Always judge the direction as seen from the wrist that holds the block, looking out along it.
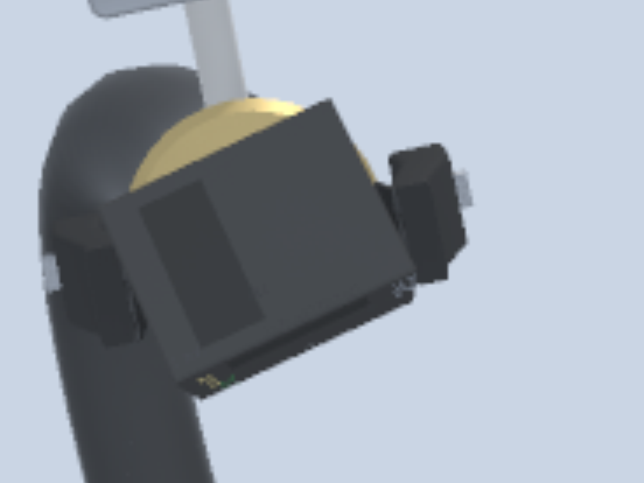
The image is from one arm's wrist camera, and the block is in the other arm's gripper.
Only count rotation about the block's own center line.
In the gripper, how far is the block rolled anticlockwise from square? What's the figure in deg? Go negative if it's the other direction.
-13
